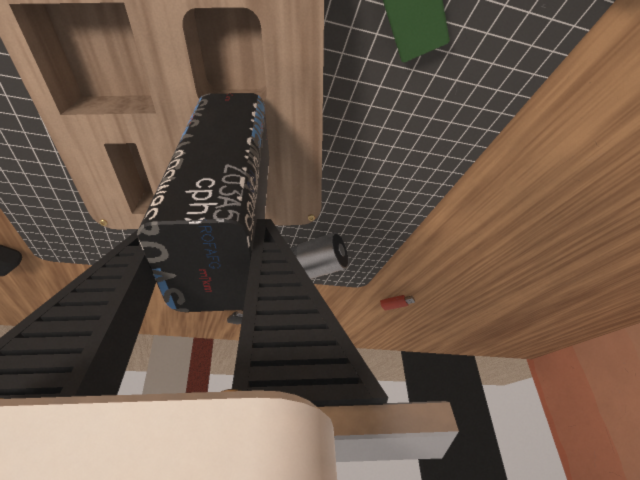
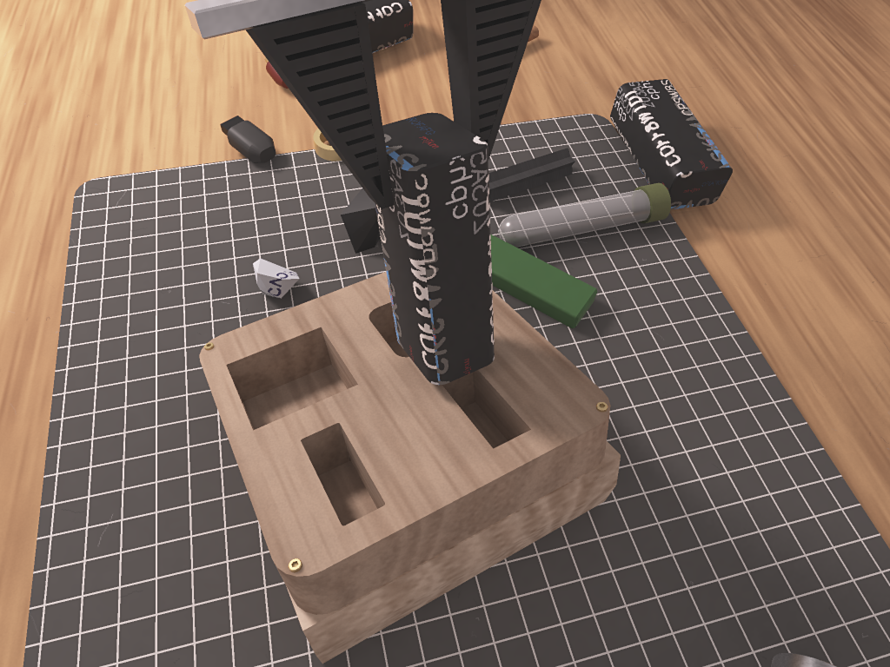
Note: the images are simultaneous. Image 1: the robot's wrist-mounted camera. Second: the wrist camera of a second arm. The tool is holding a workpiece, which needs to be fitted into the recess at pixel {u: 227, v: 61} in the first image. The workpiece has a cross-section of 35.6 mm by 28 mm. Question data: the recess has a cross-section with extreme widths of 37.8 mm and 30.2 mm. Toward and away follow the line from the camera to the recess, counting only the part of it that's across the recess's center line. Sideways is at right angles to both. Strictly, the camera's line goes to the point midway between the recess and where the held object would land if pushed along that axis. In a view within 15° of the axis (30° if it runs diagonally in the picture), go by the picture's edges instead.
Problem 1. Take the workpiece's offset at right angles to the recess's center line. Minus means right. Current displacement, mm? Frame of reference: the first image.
-13.0 mm

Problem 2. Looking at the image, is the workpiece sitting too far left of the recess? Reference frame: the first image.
No

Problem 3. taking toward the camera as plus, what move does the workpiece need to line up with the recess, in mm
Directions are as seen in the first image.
+25.0 mm

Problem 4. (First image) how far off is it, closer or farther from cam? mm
farther, 25.0 mm
